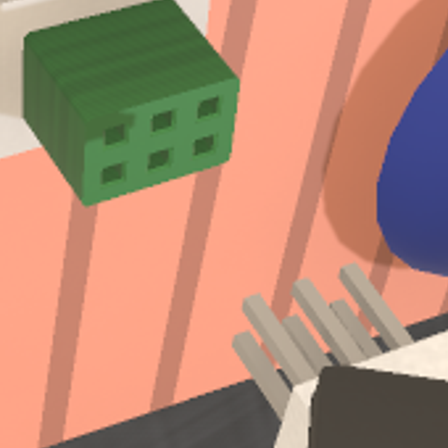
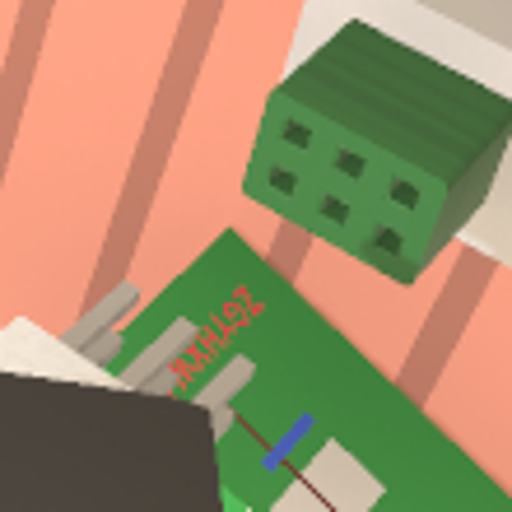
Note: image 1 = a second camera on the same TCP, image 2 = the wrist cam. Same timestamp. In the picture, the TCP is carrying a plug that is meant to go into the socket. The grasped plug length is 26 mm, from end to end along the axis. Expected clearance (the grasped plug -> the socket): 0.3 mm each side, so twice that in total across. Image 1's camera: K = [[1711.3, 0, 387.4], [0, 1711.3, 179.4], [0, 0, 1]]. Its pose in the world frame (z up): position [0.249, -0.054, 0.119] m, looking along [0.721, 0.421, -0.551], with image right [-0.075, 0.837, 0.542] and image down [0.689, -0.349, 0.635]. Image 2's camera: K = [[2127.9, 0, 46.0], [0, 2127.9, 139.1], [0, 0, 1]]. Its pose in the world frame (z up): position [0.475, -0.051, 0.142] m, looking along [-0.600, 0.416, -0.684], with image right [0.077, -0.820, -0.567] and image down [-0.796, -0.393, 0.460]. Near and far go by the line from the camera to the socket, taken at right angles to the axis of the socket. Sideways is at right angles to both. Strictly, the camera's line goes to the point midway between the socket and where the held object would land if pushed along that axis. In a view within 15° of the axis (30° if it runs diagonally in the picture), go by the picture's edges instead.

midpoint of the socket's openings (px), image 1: (161, 142)
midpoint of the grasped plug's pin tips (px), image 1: (293, 303)
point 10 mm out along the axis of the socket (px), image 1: (211, 207)
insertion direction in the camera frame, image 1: [-0.54, -0.63, 0.55]
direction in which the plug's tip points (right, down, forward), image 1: [-0.53, -0.68, 0.51]
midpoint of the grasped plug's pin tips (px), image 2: (177, 353)
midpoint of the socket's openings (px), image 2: (340, 188)
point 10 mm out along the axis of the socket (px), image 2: (280, 249)
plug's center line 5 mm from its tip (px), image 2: (142, 386)
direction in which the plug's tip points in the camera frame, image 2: [0.55, -0.41, 0.72]
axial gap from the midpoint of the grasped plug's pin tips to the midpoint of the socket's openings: 24.5 mm
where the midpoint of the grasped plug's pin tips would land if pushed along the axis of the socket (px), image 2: (334, 195)
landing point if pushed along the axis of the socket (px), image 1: (165, 134)

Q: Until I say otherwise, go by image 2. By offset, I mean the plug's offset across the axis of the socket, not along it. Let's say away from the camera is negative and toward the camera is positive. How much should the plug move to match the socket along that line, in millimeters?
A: +1.0 mm

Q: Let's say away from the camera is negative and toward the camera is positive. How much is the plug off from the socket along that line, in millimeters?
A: -1.0 mm

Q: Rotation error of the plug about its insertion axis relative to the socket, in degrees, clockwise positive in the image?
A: +3

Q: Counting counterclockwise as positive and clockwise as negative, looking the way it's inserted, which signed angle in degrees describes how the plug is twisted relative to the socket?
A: -3°

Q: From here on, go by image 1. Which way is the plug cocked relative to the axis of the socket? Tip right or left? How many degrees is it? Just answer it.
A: 2 degrees right
